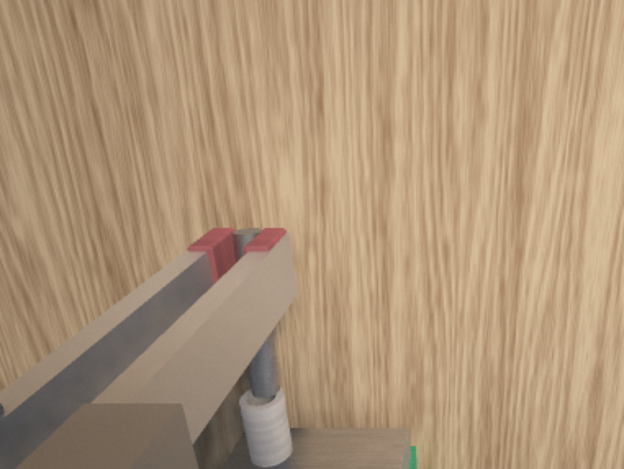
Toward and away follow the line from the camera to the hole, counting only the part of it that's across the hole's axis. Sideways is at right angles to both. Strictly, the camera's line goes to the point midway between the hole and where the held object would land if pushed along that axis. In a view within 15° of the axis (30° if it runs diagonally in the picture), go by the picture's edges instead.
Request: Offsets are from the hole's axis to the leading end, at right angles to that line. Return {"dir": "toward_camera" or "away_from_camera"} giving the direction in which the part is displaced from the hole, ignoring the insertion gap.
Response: {"dir": "away_from_camera"}
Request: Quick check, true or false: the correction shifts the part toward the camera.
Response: True
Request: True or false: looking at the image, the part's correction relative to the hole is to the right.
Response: False
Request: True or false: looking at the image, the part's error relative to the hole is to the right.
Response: True
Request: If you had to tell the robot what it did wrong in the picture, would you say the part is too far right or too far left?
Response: I'd say it's too far right.
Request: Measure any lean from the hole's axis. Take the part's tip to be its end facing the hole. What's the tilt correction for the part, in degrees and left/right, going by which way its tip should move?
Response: 3° right
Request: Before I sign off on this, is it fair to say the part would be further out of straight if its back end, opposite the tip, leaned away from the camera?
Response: Yes
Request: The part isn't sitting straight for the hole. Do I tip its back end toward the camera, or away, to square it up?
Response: Toward
